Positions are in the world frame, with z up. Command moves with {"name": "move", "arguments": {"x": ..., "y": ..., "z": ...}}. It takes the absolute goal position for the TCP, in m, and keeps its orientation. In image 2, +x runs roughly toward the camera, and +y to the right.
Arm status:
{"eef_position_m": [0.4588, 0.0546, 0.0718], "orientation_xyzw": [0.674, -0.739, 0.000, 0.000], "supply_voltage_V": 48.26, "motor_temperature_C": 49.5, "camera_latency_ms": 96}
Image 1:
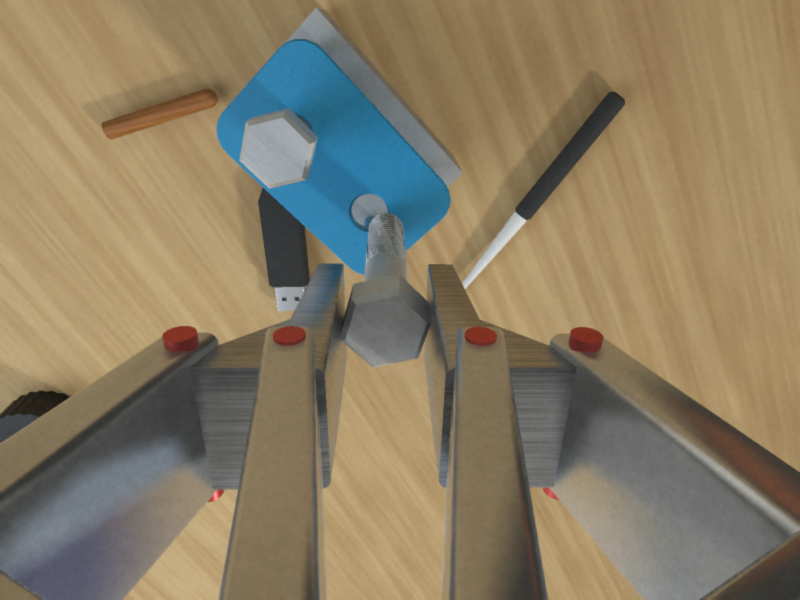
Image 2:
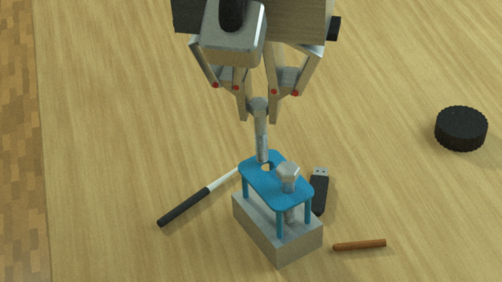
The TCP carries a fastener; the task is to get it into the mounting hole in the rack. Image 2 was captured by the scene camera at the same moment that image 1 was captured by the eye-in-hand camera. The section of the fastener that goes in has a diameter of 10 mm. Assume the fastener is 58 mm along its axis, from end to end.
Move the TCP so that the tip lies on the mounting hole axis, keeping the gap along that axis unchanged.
{"name": "move", "arguments": {"x": 0.4632, "y": 0.0590, "z": 0.0718}}
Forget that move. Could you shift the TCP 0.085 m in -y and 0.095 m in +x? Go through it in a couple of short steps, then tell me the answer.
Now at [0.4588, 0.0546, 0.0718]
Move by [0.0950, -0.0850, 0.0000]
x: 0.4588 + 0.0950 = 0.5538
y: 0.0546 - 0.0850 = -0.0304
z: 0.0718 + 0.0000 = 0.0718
Final answer: {"name": "move", "arguments": {"x": 0.5538, "y": -0.0304, "z": 0.0718}}
